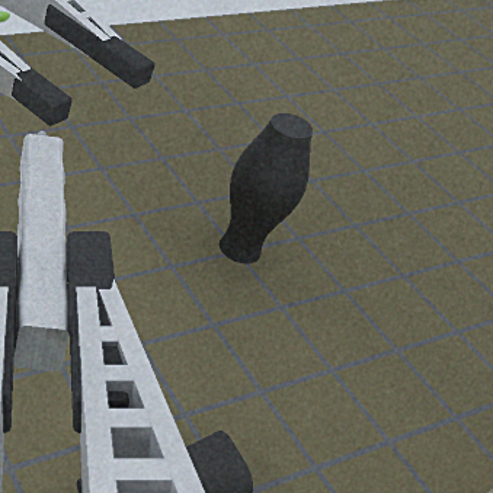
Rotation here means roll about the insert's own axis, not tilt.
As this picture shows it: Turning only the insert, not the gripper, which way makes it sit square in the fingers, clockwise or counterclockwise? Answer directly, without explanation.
counterclockwise

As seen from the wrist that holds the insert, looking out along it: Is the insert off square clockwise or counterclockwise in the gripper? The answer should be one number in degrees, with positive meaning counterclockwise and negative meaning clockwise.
-8
